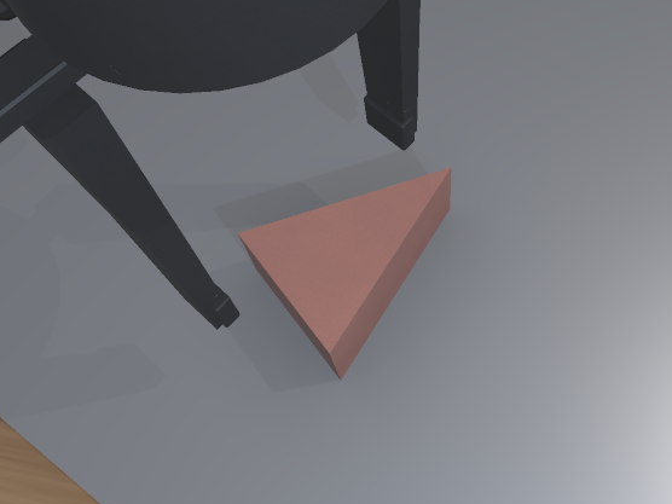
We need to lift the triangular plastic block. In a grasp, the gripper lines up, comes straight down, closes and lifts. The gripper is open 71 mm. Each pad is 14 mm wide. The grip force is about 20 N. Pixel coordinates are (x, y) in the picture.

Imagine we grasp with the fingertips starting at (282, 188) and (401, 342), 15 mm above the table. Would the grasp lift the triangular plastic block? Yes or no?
Yes
